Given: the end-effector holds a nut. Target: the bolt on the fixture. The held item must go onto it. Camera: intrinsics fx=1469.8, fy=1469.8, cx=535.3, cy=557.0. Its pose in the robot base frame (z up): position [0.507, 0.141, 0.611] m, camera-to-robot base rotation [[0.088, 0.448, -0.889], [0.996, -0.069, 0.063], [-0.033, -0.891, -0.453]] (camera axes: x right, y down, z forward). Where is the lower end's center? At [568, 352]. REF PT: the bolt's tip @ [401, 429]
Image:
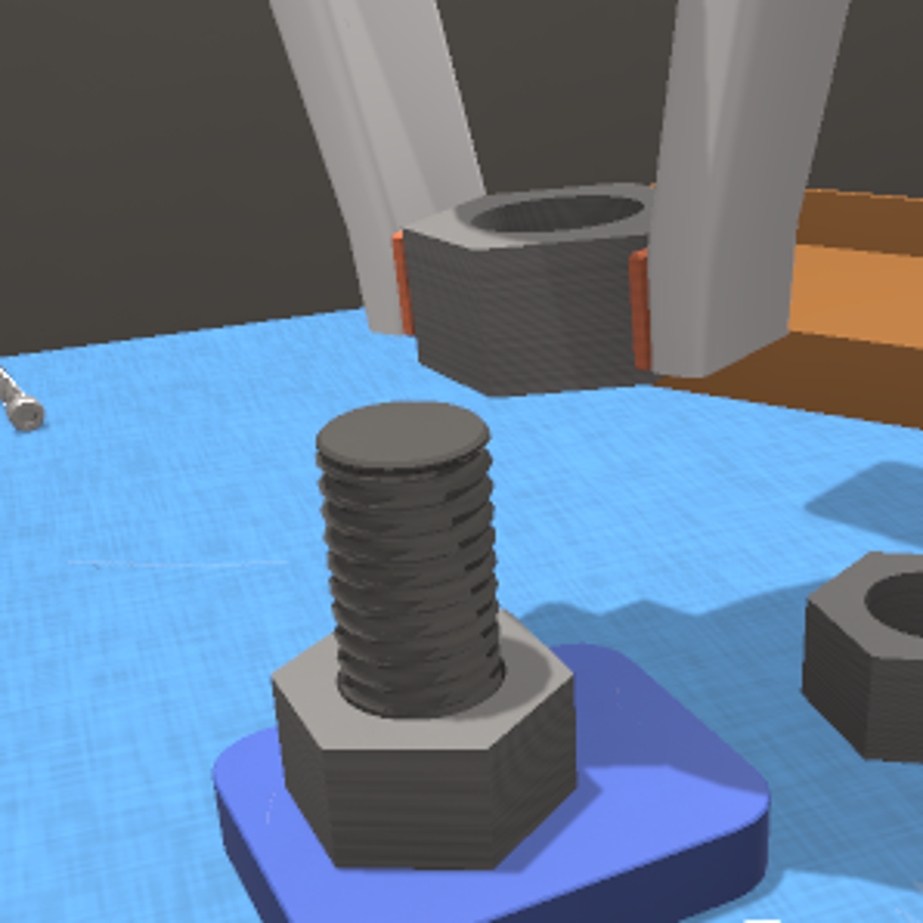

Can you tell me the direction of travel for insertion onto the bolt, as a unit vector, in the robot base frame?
[0.00, 0.00, -1.00]
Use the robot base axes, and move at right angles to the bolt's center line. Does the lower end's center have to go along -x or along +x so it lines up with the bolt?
+x
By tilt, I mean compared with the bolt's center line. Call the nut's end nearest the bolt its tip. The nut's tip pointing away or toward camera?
toward
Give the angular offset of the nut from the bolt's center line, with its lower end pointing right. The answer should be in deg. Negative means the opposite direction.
3
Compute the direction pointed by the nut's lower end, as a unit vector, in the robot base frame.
[0.05, 0.05, -1.00]
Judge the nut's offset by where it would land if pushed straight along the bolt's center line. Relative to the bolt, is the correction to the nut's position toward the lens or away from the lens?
Toward the lens
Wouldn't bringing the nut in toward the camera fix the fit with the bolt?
Yes
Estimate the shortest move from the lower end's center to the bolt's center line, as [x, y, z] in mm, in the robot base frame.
[22.1, -24.8, 0.0]
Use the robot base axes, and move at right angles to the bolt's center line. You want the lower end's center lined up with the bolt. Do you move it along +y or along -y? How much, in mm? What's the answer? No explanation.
24.8 mm -y
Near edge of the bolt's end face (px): [398, 461]
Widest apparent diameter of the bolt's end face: 163 px
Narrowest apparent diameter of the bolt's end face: 60 px
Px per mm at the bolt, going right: 7.5
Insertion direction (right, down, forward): [0.03, 0.89, 0.45]
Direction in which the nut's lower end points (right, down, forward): [0.09, 0.91, 0.41]
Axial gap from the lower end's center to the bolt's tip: 1.7 mm
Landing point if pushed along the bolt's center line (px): [569, 363]
